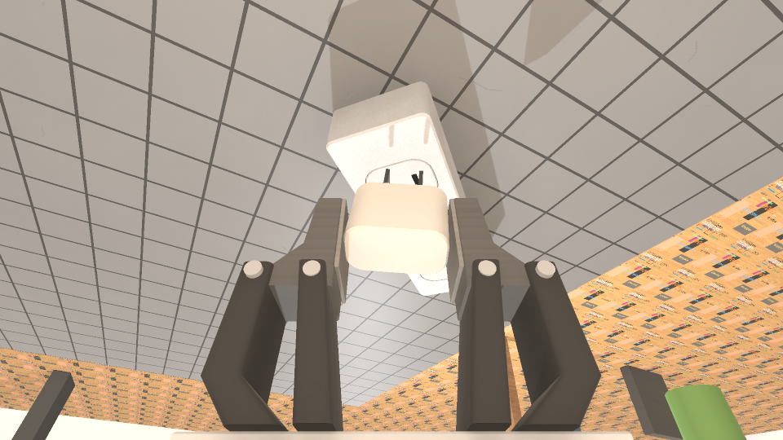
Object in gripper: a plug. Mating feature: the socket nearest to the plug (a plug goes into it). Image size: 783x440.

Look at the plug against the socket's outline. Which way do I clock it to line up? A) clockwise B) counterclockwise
B

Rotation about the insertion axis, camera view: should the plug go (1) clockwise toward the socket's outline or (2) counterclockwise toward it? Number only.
2

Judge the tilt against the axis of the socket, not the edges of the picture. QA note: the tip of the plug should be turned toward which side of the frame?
Left

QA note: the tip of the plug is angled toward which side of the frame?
Right

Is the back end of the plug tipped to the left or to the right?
left

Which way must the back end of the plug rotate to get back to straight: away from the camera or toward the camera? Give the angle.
Away from the camera, 10.2°

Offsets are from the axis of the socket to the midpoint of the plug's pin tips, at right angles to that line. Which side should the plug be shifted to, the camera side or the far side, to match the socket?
The far side, 10 mm.

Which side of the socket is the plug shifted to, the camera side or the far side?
The camera side, 10 mm.

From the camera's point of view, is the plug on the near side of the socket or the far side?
The near side.

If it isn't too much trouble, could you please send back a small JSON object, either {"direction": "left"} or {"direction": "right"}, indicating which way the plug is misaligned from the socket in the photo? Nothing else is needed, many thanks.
{"direction": "right"}

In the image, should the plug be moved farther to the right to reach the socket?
No

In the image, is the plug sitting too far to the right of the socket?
Yes
